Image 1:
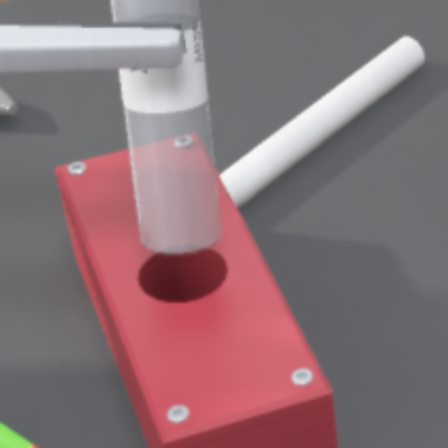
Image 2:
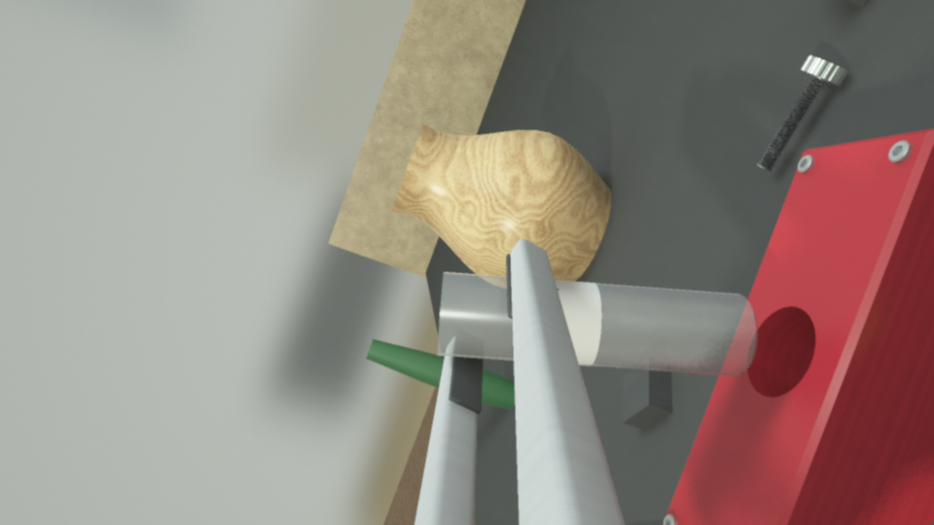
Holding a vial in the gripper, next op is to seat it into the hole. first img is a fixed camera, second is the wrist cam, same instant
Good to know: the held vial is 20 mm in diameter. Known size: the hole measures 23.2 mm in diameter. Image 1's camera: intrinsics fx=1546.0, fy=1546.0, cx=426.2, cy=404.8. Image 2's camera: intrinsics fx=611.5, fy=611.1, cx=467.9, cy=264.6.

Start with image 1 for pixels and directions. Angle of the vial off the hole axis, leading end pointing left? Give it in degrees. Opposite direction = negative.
3
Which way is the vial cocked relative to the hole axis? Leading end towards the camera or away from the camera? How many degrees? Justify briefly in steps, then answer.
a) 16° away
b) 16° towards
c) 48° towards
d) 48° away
If it were straight, the vial would be seen about 52° from end-on
It's seen about 68° from end-on
Its tail end leans 68 - 52 = 16° away from the camera, so its leading end points towards the camera
=> b
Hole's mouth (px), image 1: (182, 273)
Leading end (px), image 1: (181, 240)
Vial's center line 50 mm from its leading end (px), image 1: (159, 44)
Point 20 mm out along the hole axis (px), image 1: (171, 211)
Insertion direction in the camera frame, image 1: [0.03, 0.70, 0.71]
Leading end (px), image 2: (739, 334)
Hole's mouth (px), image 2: (779, 351)
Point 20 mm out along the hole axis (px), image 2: (707, 325)
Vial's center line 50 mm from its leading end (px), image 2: (535, 320)
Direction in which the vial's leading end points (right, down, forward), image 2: [1.00, 0.07, 0.03]
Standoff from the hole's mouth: 10.6 mm
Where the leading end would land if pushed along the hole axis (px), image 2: (776, 348)
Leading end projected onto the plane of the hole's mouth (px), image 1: (187, 273)
